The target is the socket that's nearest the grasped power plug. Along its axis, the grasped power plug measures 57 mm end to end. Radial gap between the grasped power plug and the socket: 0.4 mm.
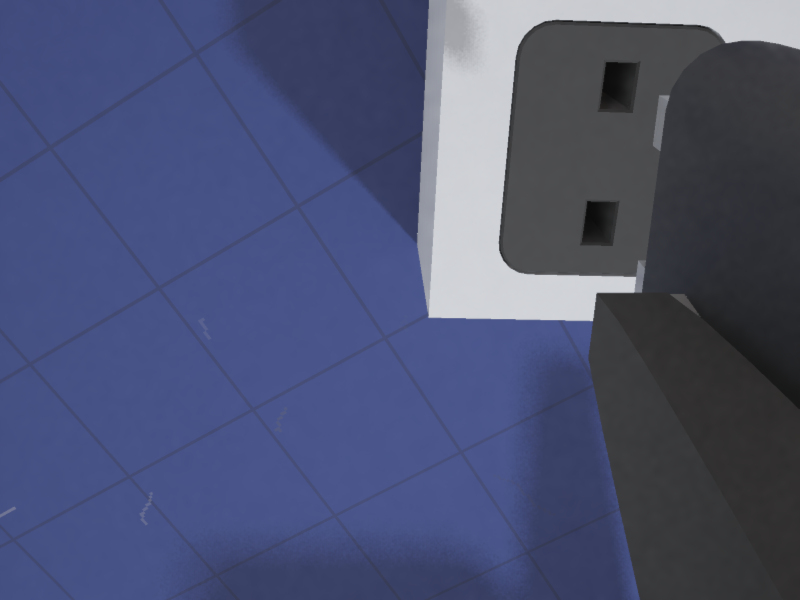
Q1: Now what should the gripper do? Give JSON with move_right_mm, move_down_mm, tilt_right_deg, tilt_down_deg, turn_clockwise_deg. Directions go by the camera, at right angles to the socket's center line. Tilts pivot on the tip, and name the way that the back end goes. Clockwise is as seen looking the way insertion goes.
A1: {"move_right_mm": -0.2, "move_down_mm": -0.2, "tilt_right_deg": 0, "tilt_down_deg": 0, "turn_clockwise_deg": 2}
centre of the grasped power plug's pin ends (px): [659, 203]
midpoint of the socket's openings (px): [608, 157]
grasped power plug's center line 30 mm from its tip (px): [754, 291]
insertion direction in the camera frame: [-0.03, -0.41, 0.91]
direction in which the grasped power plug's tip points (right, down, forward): [-0.03, -0.41, 0.91]
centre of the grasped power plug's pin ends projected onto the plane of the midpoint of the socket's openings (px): [610, 158]
